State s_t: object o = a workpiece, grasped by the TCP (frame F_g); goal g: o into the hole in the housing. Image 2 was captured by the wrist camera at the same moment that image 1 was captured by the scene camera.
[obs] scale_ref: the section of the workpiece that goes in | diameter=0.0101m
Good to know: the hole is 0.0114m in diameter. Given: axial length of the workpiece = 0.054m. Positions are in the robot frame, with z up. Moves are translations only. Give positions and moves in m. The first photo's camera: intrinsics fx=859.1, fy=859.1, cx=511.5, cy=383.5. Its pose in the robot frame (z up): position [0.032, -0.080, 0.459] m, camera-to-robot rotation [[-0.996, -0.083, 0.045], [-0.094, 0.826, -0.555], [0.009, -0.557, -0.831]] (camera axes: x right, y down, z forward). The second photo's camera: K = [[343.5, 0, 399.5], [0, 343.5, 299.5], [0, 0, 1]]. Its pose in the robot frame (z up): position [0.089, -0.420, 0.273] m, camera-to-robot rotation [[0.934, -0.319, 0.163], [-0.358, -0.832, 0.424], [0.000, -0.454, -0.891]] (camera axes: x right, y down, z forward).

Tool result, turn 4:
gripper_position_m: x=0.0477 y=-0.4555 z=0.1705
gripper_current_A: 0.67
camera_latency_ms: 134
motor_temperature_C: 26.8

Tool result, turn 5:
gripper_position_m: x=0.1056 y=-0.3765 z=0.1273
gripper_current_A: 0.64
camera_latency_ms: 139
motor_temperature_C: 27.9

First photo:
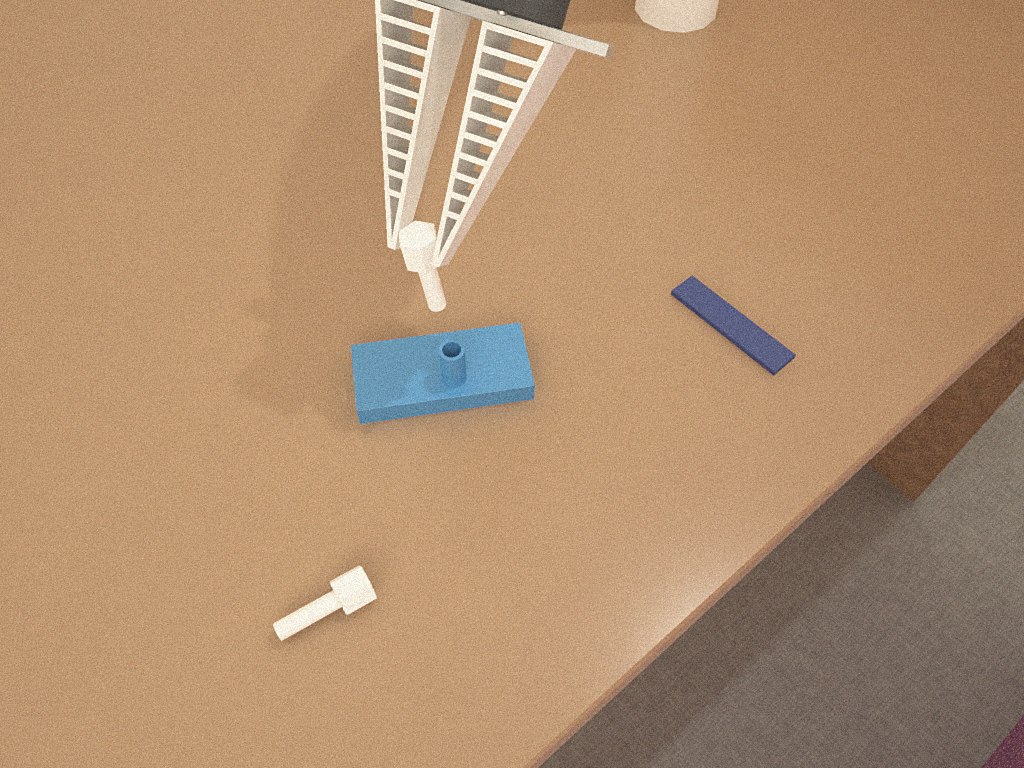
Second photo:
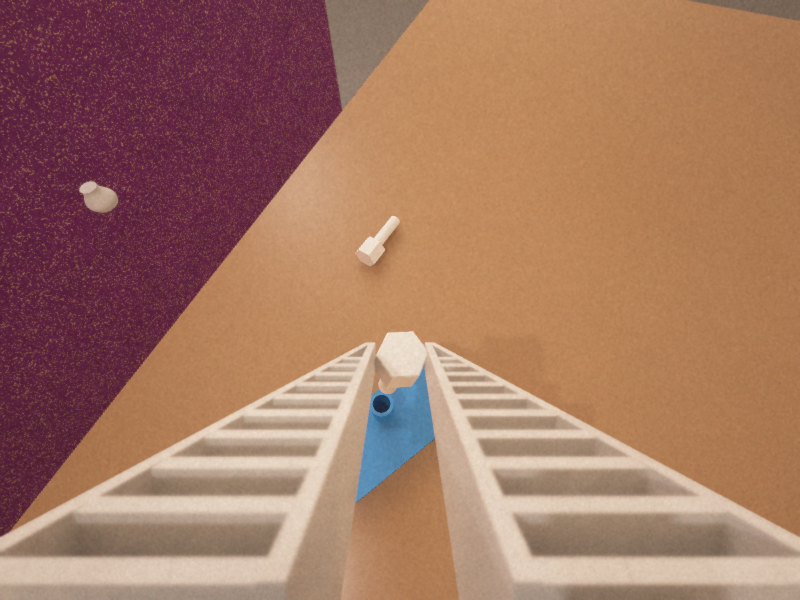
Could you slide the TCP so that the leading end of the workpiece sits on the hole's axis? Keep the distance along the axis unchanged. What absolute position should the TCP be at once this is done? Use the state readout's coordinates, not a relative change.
x=0.0998 y=-0.3769 z=0.1273
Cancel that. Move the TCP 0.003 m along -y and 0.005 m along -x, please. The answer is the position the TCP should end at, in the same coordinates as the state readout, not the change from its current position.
x=0.1006 y=-0.3795 z=0.1273
